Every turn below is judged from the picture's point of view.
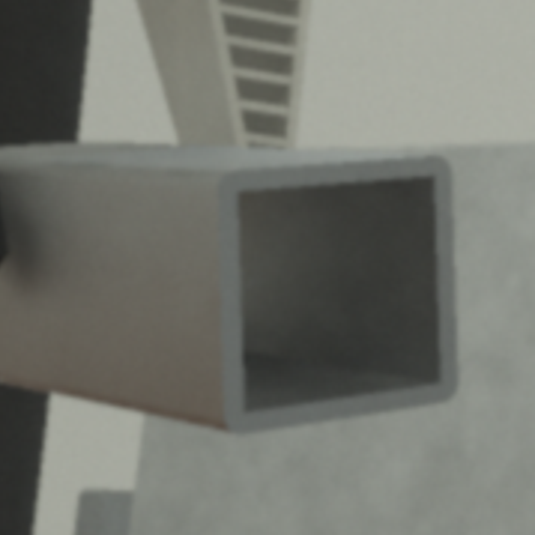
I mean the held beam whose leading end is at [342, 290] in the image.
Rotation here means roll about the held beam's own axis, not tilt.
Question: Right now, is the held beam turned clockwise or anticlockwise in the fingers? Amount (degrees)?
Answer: 11° anticlockwise
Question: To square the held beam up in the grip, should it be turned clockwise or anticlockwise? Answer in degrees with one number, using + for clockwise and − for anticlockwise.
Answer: 11
